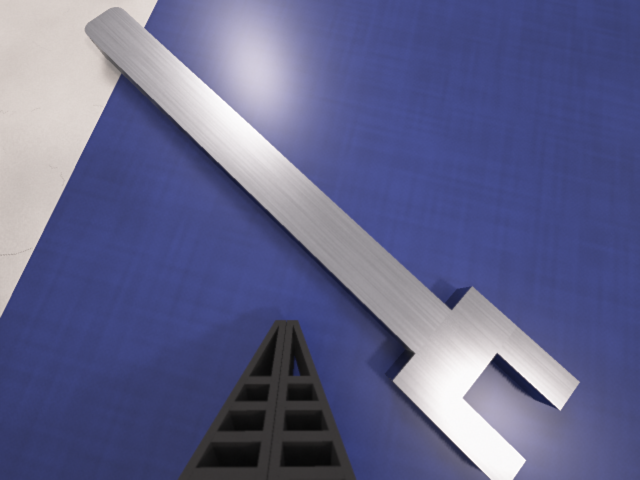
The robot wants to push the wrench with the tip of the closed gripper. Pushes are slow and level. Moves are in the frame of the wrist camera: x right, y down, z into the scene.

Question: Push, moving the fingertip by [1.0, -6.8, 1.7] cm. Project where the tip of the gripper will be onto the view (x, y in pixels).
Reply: [314, 169]

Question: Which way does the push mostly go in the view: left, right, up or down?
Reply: up

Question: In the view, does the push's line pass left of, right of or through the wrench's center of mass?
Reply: Through it

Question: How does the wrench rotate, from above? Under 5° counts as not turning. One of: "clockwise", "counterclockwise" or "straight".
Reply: straight

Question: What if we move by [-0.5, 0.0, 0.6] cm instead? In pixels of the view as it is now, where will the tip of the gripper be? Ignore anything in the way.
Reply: [276, 330]

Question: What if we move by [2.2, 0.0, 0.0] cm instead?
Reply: [345, 335]

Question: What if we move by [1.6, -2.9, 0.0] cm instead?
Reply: [329, 259]

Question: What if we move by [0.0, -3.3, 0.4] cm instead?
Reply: [288, 250]
